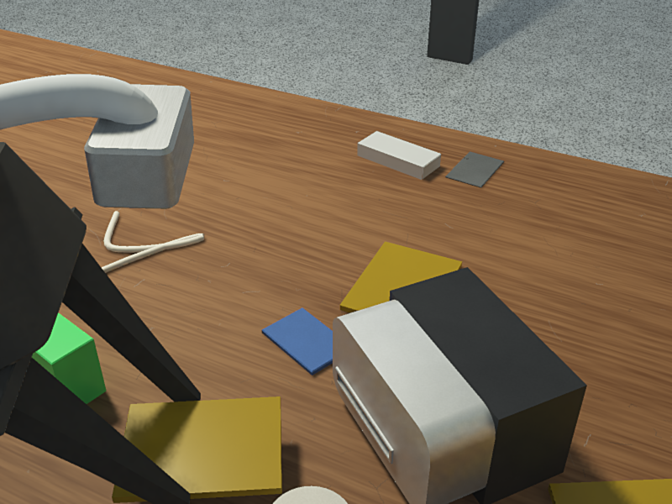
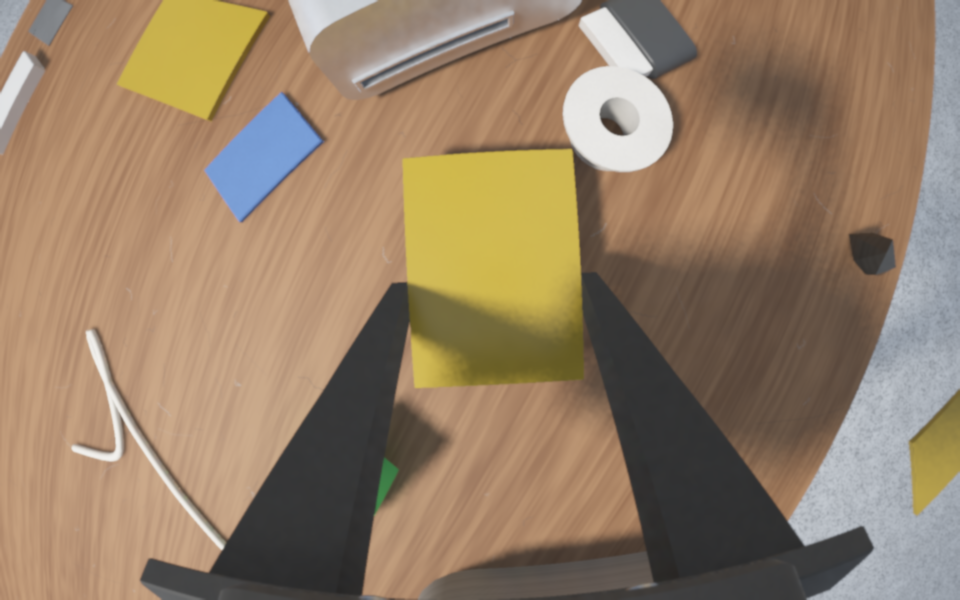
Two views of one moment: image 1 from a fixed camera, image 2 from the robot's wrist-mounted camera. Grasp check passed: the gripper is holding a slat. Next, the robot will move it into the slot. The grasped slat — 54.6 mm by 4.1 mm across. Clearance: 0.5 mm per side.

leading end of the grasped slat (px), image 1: [281, 442]
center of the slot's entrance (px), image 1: [361, 413]
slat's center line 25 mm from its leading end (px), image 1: [227, 445]
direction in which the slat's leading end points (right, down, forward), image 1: [1.00, -0.04, 0.05]
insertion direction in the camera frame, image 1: [0.90, -0.25, 0.35]
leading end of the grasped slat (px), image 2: [487, 153]
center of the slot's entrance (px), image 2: [435, 51]
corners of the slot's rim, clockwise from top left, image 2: [360, 82], [508, 18], [508, 25], [364, 88]
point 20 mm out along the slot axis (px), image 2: [459, 96]
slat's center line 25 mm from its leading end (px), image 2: [491, 229]
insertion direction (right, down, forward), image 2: [-0.42, -0.91, -0.02]
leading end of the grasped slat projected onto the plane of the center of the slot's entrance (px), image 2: [435, 51]
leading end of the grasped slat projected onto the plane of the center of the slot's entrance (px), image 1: [361, 413]
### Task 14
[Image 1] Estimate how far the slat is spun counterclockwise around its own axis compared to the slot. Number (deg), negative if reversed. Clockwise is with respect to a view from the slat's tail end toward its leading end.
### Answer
0
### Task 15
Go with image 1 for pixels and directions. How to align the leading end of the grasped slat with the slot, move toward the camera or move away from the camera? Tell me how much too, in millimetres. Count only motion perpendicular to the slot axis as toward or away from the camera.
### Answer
0.2 mm toward
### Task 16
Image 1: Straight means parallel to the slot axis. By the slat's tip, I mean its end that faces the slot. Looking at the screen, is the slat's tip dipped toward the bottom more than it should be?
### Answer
Yes
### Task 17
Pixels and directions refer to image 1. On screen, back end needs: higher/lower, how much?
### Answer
Lower, 17°
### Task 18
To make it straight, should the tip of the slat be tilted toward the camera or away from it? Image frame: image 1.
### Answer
The tip should be tilted 14° away from the camera.
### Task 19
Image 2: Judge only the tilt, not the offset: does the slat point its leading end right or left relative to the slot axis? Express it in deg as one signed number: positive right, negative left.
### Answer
+22
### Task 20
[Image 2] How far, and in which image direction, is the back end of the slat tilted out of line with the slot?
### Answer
22° to the left
